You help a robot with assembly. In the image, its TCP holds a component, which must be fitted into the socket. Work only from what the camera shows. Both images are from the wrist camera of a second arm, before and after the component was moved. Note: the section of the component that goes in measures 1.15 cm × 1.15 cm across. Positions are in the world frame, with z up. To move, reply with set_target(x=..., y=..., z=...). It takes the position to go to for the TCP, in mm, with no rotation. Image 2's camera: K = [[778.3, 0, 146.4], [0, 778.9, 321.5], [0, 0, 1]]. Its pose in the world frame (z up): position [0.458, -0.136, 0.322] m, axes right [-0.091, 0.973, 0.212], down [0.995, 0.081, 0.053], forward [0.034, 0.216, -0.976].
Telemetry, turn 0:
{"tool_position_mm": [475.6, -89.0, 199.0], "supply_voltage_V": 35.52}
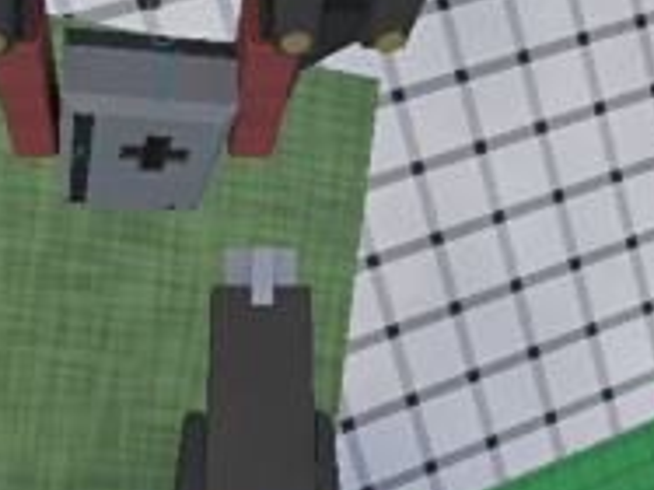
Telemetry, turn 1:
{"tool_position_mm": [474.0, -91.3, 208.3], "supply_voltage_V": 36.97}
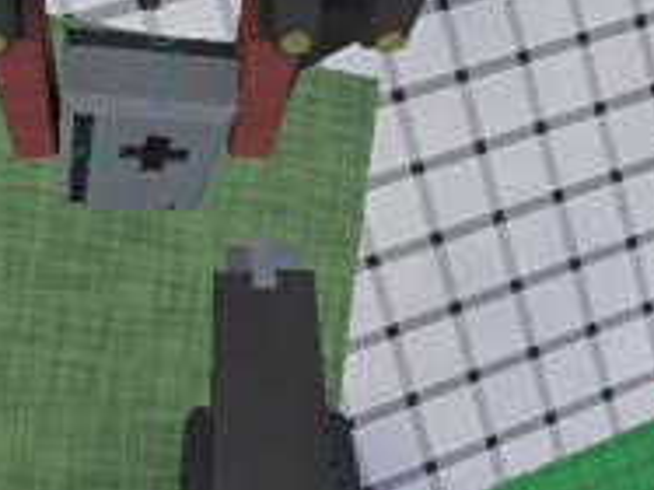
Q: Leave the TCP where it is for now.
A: set_target(x=474.0, y=-91.3, z=208.3)

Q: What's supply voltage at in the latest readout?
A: 36.97 V

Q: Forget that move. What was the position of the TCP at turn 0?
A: [475.6, -89.0, 199.0]
